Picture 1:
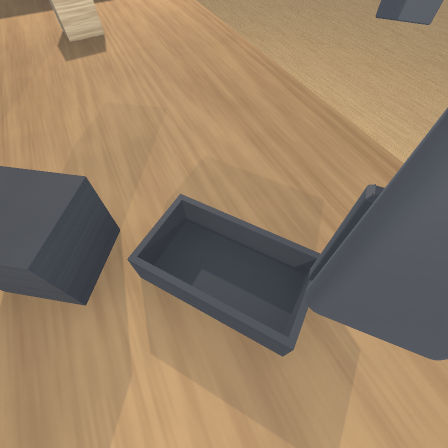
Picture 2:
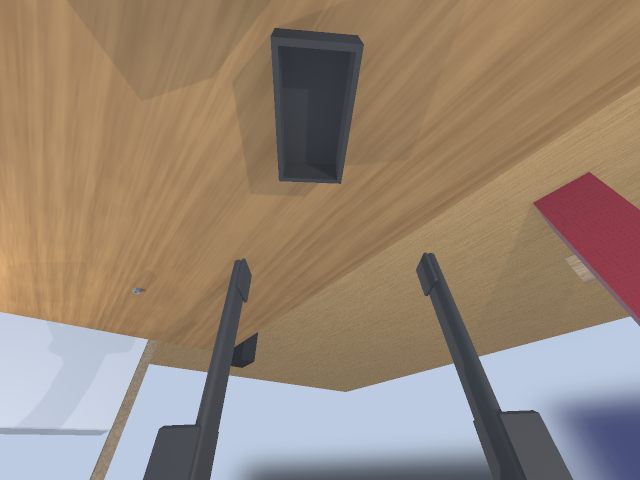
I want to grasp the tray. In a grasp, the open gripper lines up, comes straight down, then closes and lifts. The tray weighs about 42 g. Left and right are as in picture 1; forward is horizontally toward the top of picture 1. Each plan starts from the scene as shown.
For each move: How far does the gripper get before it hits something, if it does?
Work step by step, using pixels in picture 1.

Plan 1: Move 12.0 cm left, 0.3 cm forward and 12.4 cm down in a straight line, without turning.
Path of the gripper's tip: [393, 100] to [104, 279]
Height above the table: 12.6 cm to 0.3 cm
After 13.8 cm, a finger hits the tray at [176, 198].
Answer: About 13.8 cm

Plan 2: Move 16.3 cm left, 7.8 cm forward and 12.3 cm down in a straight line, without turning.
Path of the gripper's tip: [393, 100] to [74, 190]
Height above the table: 12.6 cm to 0.4 cm
After 13.0 cm, a finger hits the cube at [40, 245].
Answer: About 13.0 cm
